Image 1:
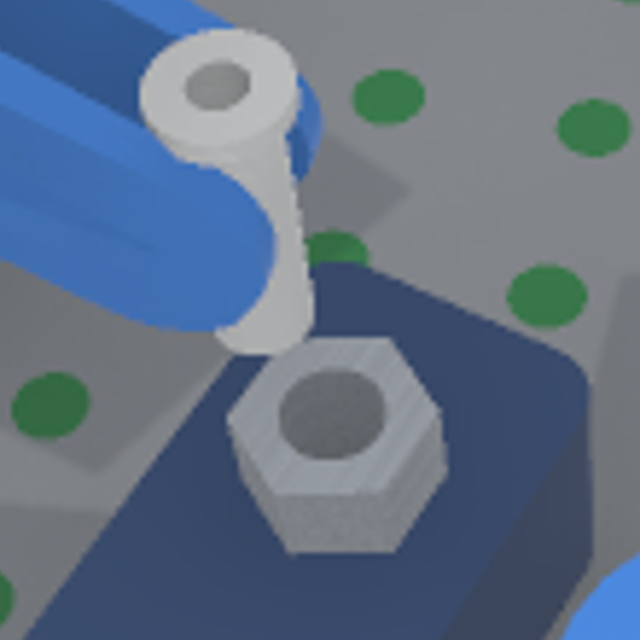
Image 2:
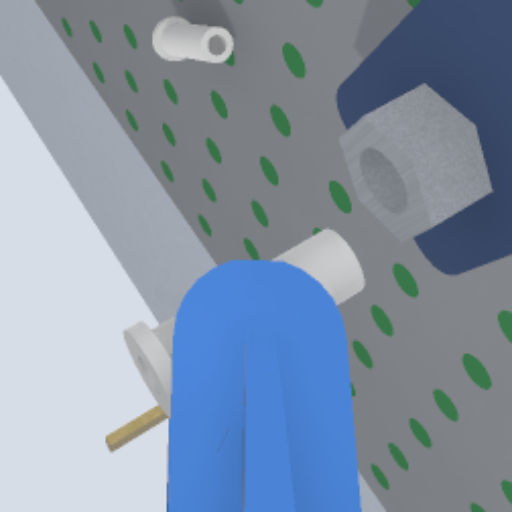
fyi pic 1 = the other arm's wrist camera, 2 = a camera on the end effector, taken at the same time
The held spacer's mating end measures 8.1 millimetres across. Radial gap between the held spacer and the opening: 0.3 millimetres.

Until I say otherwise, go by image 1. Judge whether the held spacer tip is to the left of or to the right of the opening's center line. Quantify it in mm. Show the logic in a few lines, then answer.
Tip at [262, 313], opening at [332, 414]
Gap along the axis ≈ 9.4 mm
Pushed straight in, it lands at [278, 382]
Its miss has a component of 46.0 px left
Scale that way ≈ 12.37 px/mm
Offset = 46.0 / 12.37 = 3.7 mm
=> 3.7 mm left

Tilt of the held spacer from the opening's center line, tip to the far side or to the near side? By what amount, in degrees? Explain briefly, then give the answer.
If it were straight, the held spacer would be seen about 37° from end-on
It's seen about 38° from end-on
Its rear end leans 38 - 37 = 1° to the far side, so its tip points to the near side
=> 1 deg to the near side

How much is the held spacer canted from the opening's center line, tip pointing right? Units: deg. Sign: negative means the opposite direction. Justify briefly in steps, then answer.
Tip at [262, 313]
20 mm back along its center line: [228, 143]
If it were straight, that would be at [226, 147]
The difference has a component of 3.3 px right
At about 14.08 px/mm, that's 3.3 / 14.08 = 0.2 mm
Its rear end leans asin(0.2 / 20) = 1° that way, so its tip points left
=> -1

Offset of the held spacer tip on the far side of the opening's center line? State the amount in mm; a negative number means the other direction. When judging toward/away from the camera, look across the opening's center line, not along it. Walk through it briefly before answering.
Image 1: tip at [262, 313], opening at [332, 414]
Image 2: tip at [342, 260], opening at [383, 181]
Let g be the gap along the axis, d the offset away from image 1's camera, and s the offset to the right in image 1
s ≈ -3.7 mm
In image 1 it looks 8.7 mm out along the axis: 0.56 g + 0.83 d + 0.02 s = 8.7
In image 2 it looks 8.6 mm out along the axis: 0.89 g + 0.32 d + 0.32 s = 8.6
Solving: g = 9.5 mm, d = 4.2 mm
=> 4.2
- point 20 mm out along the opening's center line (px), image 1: [302, 262]
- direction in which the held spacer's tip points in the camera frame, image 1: [0.00, 0.59, 0.81]
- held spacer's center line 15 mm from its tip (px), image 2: [234, 324]
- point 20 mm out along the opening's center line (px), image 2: [243, 260]
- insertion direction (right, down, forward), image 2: [0.84, -0.44, 0.32]
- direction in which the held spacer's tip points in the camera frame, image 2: [0.84, -0.45, 0.30]
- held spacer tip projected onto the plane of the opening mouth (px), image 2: [406, 222]

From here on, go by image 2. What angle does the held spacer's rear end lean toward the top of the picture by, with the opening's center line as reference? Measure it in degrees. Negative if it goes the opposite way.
0
